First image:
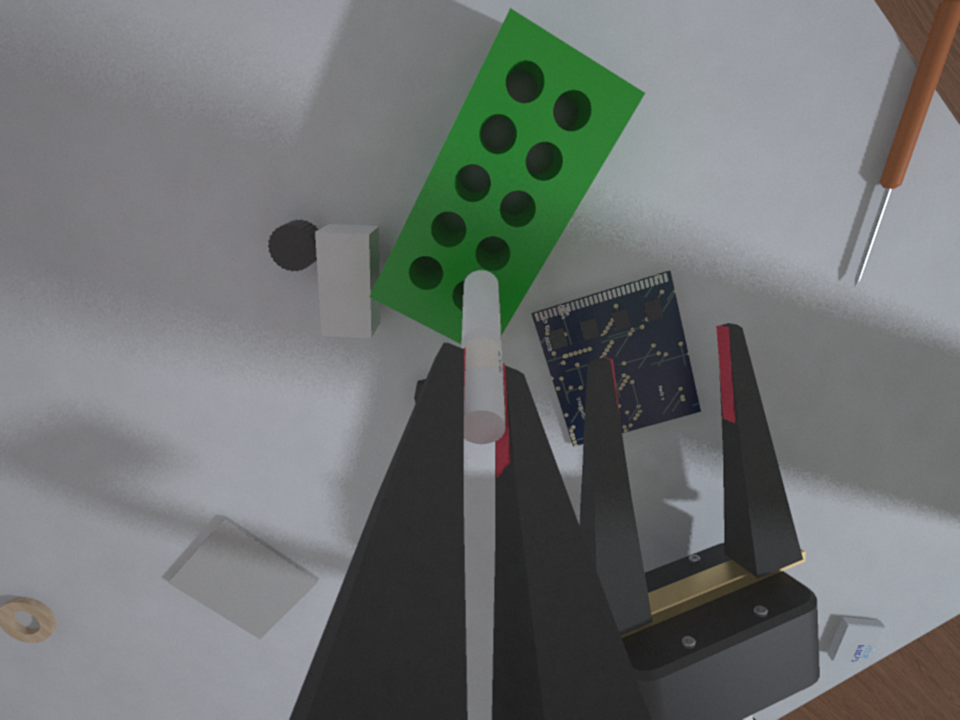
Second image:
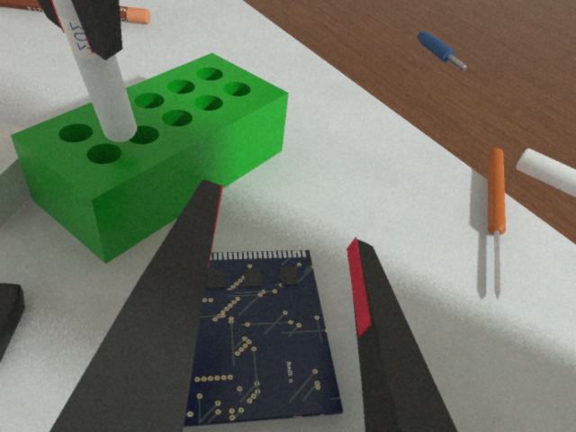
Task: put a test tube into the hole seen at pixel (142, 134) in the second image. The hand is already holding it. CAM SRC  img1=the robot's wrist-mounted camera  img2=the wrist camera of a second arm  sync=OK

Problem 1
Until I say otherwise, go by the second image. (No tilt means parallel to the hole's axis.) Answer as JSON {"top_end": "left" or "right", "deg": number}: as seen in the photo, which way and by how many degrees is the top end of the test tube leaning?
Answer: {"top_end": "left", "deg": 6}
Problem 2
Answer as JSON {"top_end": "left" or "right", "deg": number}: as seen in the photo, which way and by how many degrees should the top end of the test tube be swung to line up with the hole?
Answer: {"top_end": "right", "deg": 6}
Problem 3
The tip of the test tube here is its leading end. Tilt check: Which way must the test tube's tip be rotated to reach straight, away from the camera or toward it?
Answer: The tip must be rotated 15° toward the camera.
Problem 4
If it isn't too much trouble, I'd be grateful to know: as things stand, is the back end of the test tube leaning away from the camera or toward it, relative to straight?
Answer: Toward
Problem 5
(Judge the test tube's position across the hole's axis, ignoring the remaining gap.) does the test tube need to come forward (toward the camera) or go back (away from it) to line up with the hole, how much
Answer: back, 6.4 mm
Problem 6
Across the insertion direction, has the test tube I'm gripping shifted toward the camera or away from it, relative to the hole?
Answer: It has shifted toward the camera.
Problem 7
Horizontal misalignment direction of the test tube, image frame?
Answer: left
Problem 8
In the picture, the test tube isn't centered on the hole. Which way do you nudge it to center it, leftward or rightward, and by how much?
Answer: Rightward, 7.9 mm
